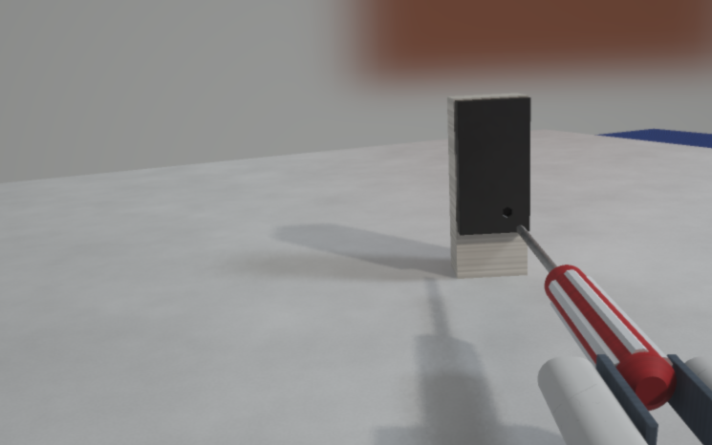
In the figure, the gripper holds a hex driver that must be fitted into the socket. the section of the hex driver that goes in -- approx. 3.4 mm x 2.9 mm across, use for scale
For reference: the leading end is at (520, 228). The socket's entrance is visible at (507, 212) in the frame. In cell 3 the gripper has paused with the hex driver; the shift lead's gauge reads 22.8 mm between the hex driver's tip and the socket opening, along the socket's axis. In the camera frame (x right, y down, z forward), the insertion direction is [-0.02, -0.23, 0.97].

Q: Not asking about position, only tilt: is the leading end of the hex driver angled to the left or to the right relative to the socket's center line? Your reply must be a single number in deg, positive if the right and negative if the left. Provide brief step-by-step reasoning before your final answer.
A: Leading end at (520, 228)
50 mm back along its center line: (550, 266)
If it were straight, that would be at (556, 266)
The difference has a component of 5.7 px to the left
At about 3.14 px/mm, that's 5.7 / 3.14 = 1.8 mm
Its tail end leans asin(1.8 / 50) = 2° that way, so its leading end points to the right
Final answer: 2
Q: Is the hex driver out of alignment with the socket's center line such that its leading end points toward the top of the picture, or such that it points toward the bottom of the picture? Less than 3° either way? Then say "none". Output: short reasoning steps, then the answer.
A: Leading end at (520, 228)
50 mm back along its center line: (550, 266)
If it were straight, that would be at (556, 266)
The difference has a component of 0.3 px toward the bottom of the picture
At about 3.02 px/mm, that's 0.3 / 3.02 = 0.1 mm
Its tail end leans asin(0.1 / 50) = 0° that way
Final answer: none
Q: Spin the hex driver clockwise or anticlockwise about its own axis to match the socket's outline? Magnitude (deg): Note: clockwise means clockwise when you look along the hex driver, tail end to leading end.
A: Hard to tell from this view: probably between 19° clockwise and 12° anticlockwise. A closer look or another angle would help.
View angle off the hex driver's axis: 18°
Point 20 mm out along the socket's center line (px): (518, 223)
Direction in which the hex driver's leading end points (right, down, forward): [0.02, -0.24, 0.97]
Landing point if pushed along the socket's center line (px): (507, 215)
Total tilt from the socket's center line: 2°
